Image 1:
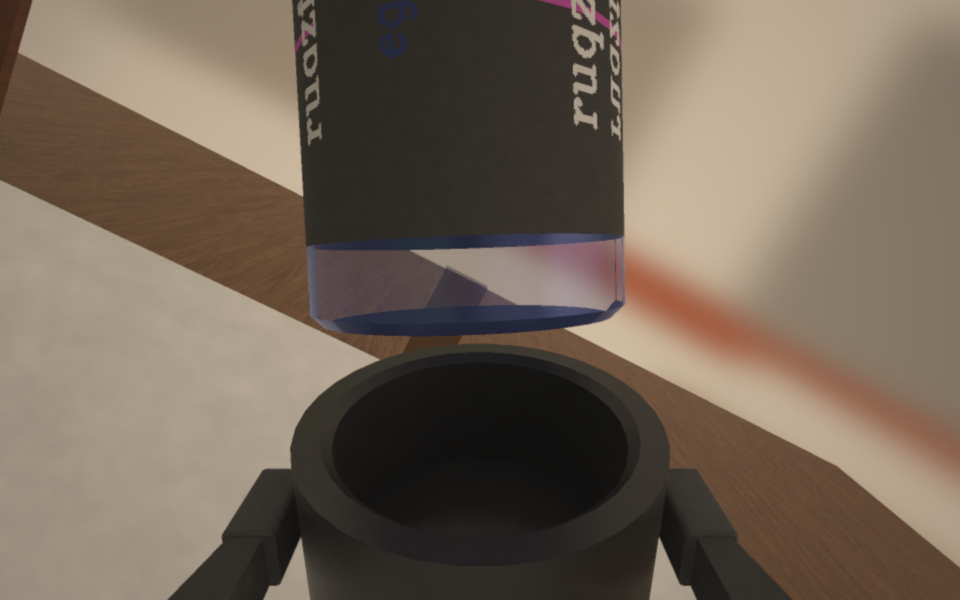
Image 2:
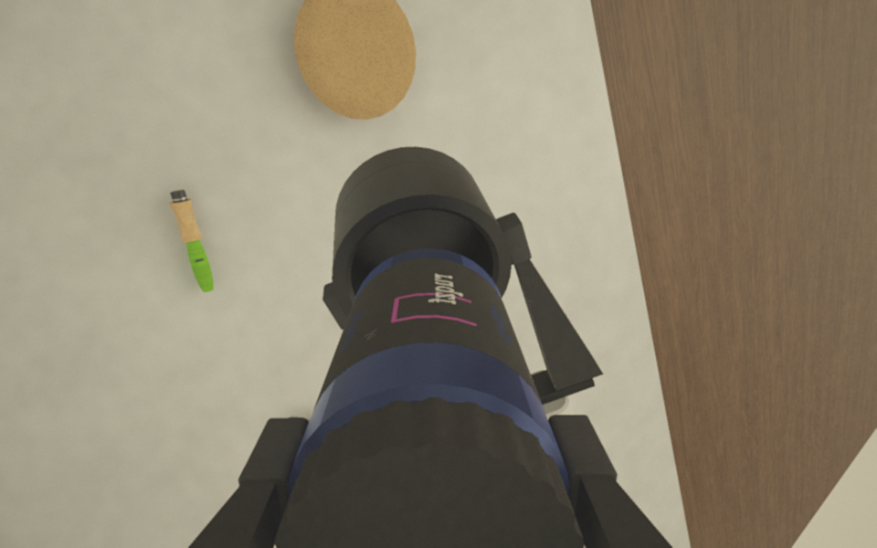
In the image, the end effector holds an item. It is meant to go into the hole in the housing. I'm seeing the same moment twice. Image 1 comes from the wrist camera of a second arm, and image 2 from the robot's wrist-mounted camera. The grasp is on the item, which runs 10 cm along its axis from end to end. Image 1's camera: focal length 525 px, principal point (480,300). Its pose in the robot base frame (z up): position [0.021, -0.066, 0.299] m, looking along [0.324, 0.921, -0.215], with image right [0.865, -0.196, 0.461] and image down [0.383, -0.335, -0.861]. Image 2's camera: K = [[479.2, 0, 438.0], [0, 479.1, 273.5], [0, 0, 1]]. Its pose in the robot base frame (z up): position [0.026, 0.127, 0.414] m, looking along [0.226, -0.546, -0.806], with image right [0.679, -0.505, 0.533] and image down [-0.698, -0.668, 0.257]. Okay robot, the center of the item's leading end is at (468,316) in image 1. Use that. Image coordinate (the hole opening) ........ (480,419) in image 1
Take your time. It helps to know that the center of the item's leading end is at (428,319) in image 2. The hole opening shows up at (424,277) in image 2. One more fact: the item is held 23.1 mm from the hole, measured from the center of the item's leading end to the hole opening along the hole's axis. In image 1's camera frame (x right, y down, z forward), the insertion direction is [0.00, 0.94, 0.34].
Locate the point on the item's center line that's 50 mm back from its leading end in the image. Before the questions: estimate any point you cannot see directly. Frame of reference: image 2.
(429,398)

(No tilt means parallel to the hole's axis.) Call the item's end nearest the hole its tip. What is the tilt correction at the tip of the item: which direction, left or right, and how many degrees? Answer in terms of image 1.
Left, 2°

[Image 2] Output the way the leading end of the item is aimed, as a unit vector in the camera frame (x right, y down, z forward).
[-0.02, -0.34, 0.94]

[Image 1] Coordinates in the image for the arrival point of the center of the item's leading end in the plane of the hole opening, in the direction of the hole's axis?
(469,424)

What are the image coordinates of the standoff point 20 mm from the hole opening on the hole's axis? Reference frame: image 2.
(431,308)

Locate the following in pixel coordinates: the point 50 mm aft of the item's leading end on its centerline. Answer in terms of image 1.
(458,35)

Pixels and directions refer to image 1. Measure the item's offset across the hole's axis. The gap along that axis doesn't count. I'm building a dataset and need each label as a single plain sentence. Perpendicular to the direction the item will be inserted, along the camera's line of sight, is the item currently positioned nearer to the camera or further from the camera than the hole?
It is positioned nearer to the camera.

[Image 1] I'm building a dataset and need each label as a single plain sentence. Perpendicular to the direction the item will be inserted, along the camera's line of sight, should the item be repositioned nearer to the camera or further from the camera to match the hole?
It should be repositioned further from the camera.

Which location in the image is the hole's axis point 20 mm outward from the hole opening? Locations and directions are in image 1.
(480,327)

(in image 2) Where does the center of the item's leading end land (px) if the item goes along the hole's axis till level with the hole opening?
(420,283)

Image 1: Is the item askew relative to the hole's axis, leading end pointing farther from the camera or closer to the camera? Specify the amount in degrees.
closer, 16°
